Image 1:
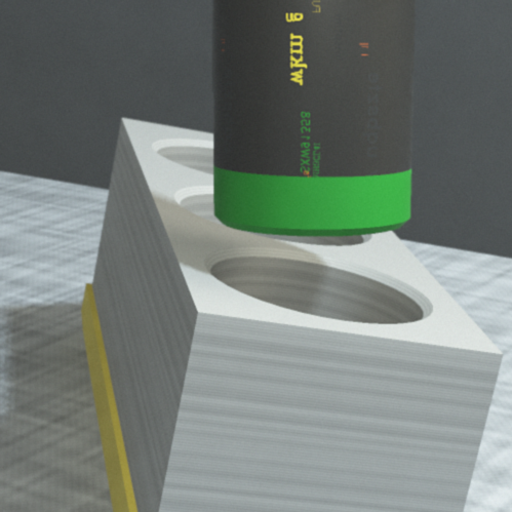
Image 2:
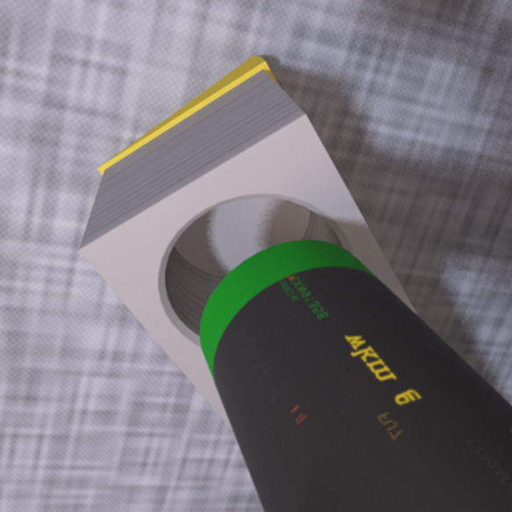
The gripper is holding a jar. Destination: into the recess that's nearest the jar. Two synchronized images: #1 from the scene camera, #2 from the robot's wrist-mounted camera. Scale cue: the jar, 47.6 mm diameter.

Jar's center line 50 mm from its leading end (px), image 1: (314, 13)
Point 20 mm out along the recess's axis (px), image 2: (268, 328)
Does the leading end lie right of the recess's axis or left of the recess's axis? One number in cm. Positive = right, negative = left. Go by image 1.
-0.48
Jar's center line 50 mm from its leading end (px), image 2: (404, 494)
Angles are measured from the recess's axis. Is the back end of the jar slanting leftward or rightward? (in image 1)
It slants leftward.
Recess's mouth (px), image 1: (319, 283)
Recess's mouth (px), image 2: (256, 282)
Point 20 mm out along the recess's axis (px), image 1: (336, 205)
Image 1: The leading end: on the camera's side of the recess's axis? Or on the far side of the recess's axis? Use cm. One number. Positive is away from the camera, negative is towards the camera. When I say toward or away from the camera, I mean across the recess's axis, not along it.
0.19
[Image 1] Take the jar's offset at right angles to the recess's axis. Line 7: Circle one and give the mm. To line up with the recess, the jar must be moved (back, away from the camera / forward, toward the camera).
Forward, toward the camera, 1.9 mm
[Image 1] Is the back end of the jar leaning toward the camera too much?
No
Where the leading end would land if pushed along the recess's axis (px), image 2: (273, 283)
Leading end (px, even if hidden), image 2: (284, 314)
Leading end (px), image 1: (312, 222)
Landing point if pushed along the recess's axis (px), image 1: (300, 277)
